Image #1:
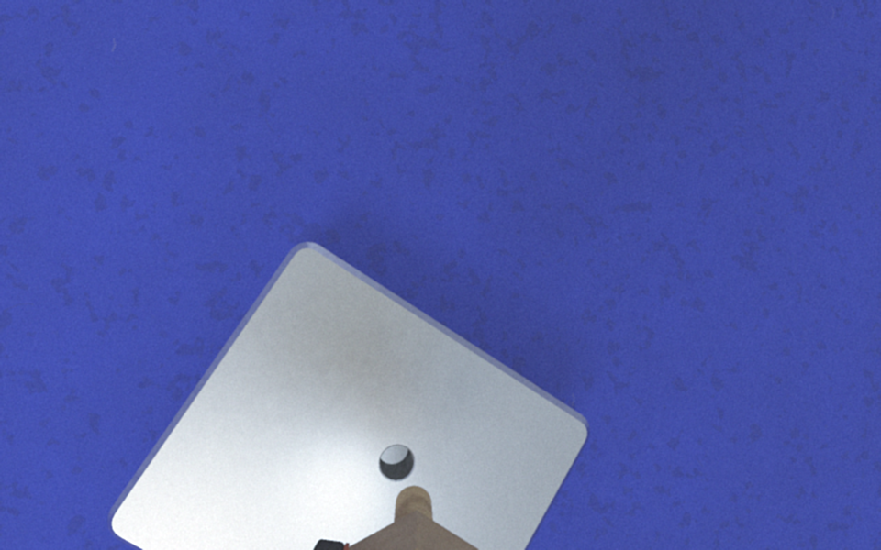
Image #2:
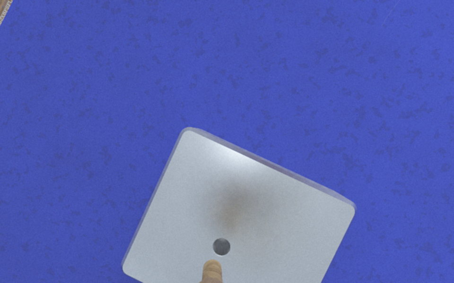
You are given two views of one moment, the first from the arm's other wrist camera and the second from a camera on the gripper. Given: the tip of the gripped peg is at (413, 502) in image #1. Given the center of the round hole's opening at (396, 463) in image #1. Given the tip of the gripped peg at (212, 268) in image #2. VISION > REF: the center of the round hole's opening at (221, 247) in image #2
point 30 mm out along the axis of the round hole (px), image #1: (409, 507)
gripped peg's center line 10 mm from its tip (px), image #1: (413, 524)
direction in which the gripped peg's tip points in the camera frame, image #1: [-0.05, 0.03, 1.00]
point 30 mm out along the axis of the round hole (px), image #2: (215, 279)
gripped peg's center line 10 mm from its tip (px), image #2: (212, 280)
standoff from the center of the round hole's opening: 23.9 mm
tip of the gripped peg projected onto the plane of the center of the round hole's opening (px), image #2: (218, 244)
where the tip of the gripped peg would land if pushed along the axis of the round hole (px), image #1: (403, 468)

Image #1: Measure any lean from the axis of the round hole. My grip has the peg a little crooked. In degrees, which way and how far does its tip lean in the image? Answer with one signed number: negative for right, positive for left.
-7°

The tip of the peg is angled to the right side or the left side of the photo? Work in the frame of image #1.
It is angled to the right side.

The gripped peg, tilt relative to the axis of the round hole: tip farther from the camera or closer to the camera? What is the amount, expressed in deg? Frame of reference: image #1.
0 deg

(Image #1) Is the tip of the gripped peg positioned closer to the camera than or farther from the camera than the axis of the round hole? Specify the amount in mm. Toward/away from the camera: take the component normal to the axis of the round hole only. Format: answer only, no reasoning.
1.8 mm farther
